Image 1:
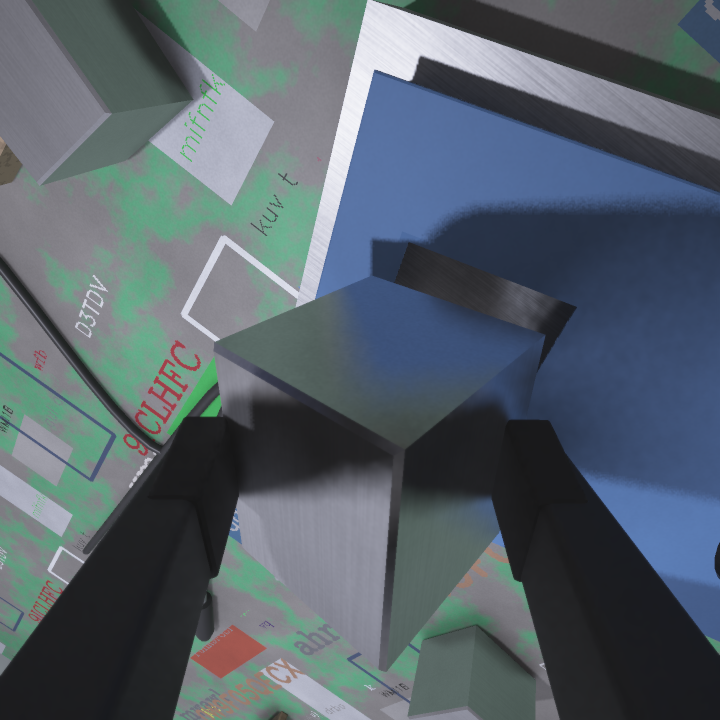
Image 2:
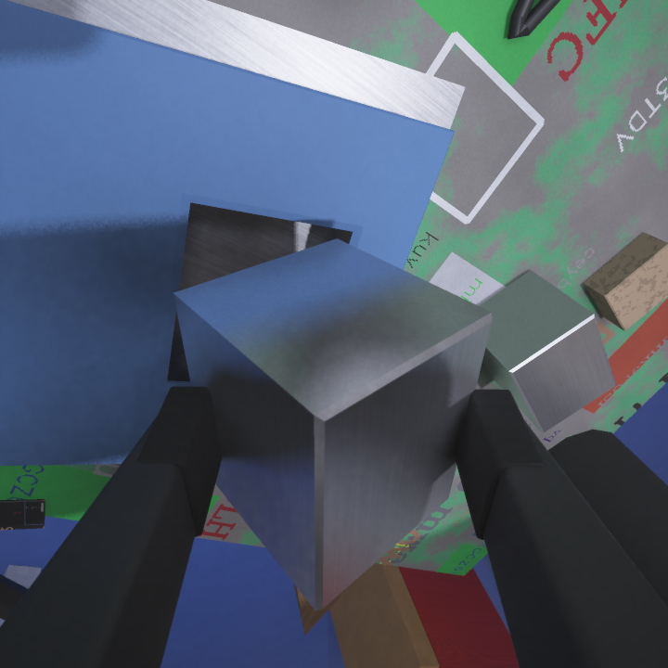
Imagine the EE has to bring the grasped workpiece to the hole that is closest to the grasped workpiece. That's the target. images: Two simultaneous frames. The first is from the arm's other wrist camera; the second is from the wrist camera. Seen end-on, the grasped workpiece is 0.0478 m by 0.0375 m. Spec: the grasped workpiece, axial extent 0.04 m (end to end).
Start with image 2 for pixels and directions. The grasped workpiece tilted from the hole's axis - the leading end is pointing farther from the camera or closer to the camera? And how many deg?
Closer, 6°
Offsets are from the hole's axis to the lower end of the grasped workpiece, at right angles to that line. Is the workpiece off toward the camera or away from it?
away
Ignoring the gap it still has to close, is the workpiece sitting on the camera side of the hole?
No
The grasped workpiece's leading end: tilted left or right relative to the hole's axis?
Left
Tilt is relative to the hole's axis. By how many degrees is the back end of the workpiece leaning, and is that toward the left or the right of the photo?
24°, toward the right.
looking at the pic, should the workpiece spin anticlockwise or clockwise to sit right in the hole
clockwise
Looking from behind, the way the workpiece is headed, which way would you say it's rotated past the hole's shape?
Counterclockwise.
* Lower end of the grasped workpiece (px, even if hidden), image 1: (439, 404)
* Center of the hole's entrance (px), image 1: (449, 362)
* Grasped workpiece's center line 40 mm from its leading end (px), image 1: (299, 512)
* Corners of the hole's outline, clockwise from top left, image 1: (407, 243), (577, 308), (483, 461), (350, 404)
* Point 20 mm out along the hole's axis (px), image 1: (436, 411)
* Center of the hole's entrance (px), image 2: (257, 311)
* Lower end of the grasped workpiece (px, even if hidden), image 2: (268, 358)
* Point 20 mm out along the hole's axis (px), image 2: (270, 356)
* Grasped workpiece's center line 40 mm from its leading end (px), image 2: (402, 469)
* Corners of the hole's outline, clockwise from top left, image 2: (190, 203), (353, 232), (305, 390), (166, 384)
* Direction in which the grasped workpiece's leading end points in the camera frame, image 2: [-0.65, -0.44, 0.62]
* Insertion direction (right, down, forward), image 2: [-0.27, -0.53, 0.80]
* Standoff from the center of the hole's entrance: 19.0 mm
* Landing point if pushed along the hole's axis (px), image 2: (256, 316)
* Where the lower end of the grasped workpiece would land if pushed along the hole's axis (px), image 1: (451, 358)
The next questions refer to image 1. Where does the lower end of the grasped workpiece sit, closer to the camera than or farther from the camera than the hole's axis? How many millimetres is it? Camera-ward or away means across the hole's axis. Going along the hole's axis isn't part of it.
Closer, 1.3 mm
